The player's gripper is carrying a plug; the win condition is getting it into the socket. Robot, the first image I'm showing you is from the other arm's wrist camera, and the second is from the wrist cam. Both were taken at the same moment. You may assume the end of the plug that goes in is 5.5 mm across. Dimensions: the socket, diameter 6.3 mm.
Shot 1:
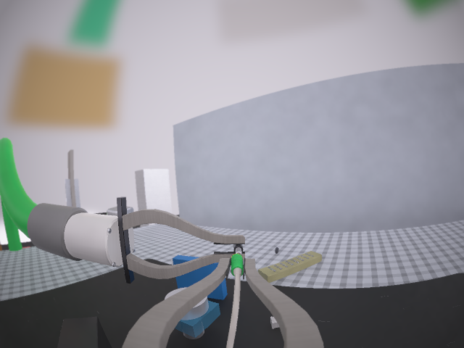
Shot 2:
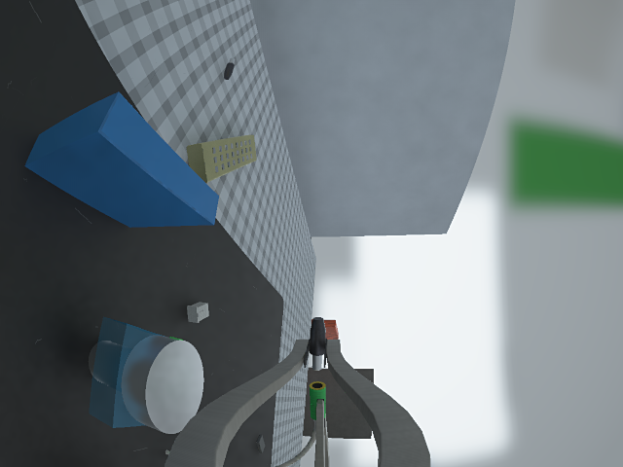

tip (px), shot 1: (238, 254)
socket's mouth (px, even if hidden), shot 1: (236, 258)
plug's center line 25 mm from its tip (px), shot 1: (238, 244)
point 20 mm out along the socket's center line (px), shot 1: (236, 250)
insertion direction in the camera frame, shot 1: [0.01, -0.05, -1.00]
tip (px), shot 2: (316, 369)
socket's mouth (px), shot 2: (317, 385)
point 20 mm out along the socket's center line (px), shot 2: (316, 356)
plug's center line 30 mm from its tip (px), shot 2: (318, 321)
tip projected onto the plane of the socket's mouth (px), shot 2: (317, 384)
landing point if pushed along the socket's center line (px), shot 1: (239, 259)
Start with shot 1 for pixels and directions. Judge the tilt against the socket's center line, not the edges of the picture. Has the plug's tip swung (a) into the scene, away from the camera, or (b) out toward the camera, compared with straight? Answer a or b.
a
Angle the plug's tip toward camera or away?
toward
